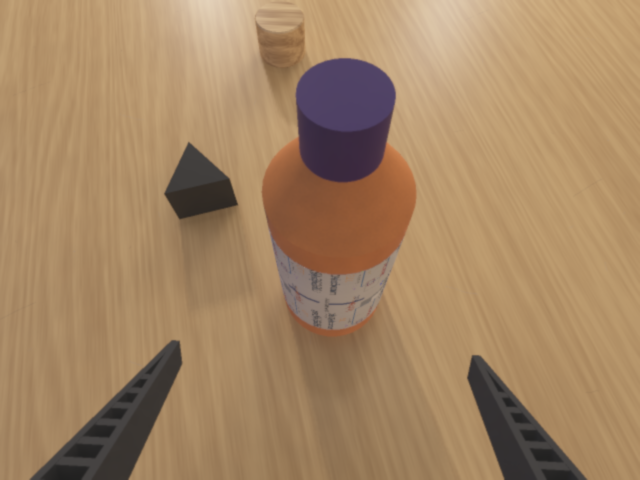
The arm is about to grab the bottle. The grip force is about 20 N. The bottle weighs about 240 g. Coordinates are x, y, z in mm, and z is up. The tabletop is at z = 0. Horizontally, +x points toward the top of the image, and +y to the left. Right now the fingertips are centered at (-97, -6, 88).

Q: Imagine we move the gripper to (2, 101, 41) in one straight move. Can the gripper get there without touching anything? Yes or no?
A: No
